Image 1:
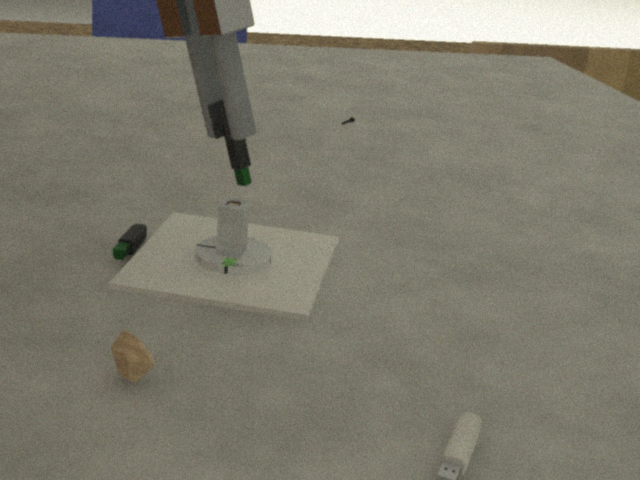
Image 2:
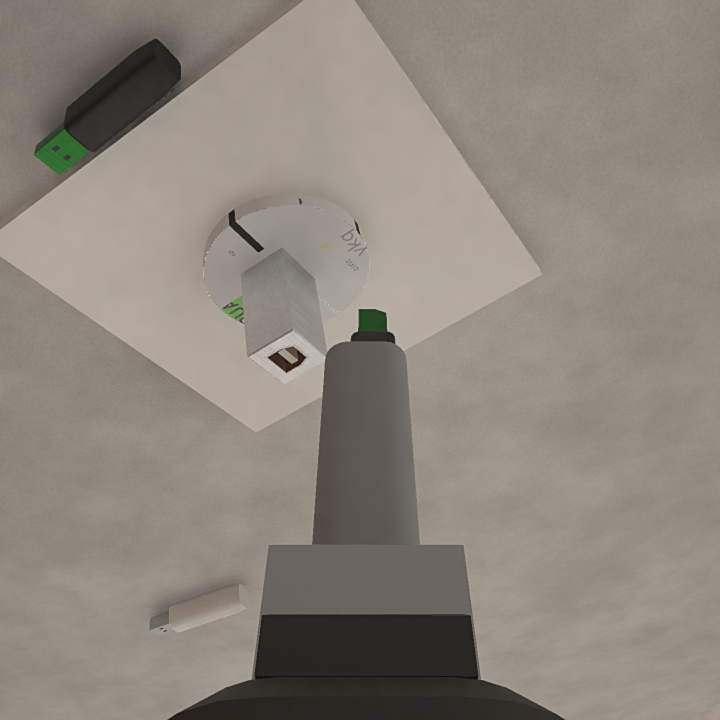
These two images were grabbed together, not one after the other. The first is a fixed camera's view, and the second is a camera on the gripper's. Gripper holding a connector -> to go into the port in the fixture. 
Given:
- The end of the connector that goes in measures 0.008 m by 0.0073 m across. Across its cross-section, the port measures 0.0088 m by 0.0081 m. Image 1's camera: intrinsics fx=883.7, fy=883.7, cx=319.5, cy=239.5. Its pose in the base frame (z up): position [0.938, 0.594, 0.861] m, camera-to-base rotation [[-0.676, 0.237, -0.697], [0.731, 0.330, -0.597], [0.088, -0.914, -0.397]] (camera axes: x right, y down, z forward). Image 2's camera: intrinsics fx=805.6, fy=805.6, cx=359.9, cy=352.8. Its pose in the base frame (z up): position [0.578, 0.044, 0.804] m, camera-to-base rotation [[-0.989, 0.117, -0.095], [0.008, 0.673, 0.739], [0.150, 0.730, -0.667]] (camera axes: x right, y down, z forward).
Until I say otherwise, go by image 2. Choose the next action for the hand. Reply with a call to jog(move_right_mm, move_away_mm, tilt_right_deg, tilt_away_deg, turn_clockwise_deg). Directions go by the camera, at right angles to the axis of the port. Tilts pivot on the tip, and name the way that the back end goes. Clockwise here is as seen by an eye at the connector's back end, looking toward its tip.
jog(-24.0, 12.7, 8, 14, -34)
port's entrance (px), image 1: (234, 203)
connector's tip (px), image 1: (245, 184)
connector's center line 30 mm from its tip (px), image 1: (235, 140)
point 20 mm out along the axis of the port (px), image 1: (235, 173)
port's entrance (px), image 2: (288, 358)
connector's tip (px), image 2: (372, 321)
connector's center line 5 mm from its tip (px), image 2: (372, 331)
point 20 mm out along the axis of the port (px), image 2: (295, 415)
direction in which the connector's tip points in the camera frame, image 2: [0.00, -0.57, 0.82]
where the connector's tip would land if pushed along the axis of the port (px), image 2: (370, 311)
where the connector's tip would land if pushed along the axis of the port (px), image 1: (244, 189)

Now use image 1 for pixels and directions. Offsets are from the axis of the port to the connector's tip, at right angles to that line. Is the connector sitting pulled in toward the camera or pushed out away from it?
Pushed out away from the camera, 26.3 mm.
